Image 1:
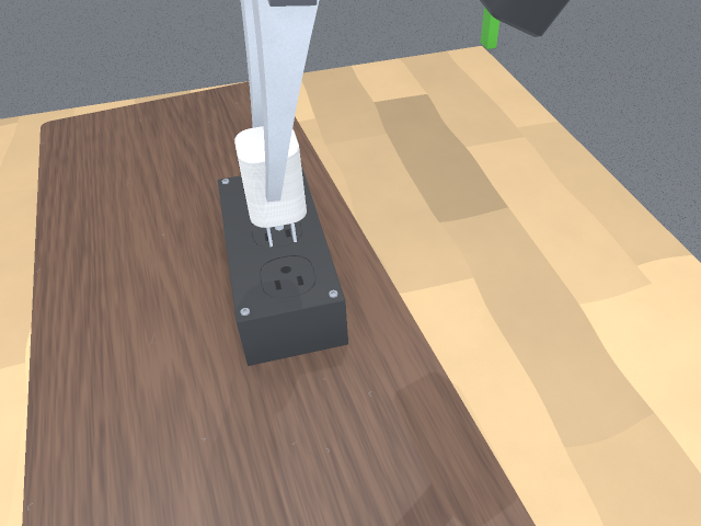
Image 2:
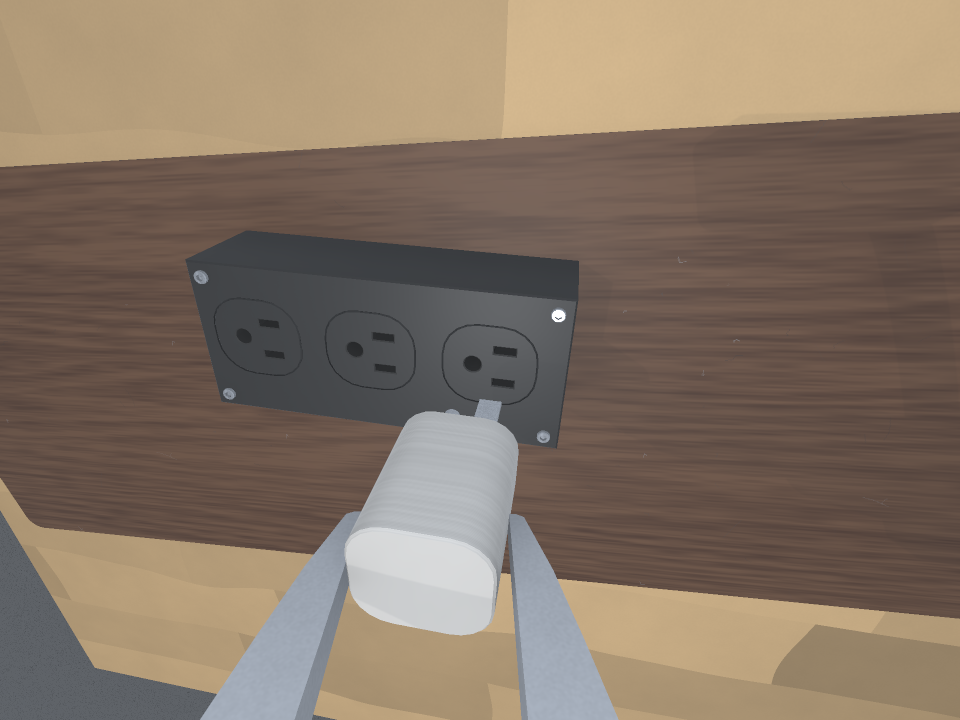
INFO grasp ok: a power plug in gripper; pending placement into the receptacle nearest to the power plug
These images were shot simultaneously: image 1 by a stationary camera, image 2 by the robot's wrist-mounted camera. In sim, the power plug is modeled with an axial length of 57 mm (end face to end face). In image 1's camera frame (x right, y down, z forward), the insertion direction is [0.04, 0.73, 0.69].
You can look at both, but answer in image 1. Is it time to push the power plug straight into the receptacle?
Yes. It's lined up and straight, so guide it straight in.
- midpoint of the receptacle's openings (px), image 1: (287, 276)
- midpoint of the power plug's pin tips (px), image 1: (281, 235)
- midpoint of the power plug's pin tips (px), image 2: (472, 417)
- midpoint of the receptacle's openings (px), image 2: (489, 366)
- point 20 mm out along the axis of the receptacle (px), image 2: (479, 397)
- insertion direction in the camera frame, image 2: [0.17, -0.48, 0.86]
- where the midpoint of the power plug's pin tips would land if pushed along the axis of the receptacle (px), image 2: (488, 365)
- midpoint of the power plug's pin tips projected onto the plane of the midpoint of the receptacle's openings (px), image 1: (287, 275)
